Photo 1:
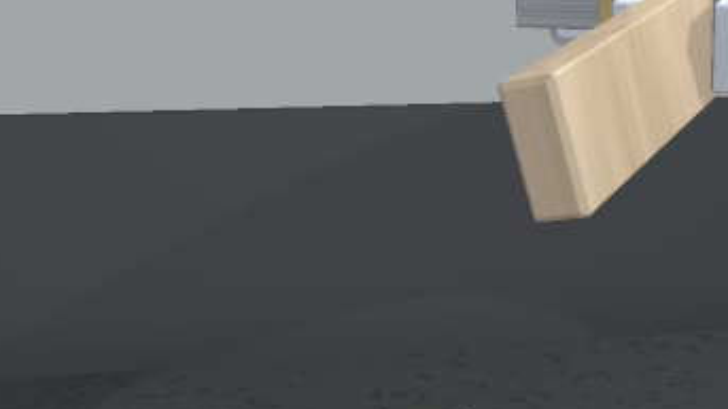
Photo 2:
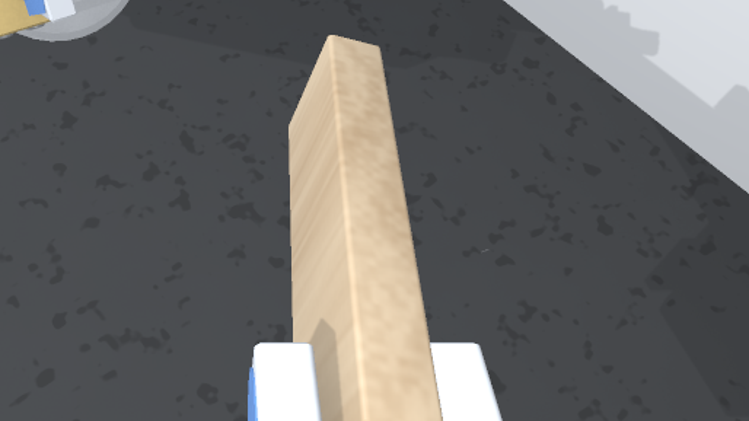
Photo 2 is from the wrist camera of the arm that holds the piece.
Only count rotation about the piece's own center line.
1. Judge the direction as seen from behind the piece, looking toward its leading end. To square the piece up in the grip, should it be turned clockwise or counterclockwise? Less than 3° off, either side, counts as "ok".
Counterclockwise
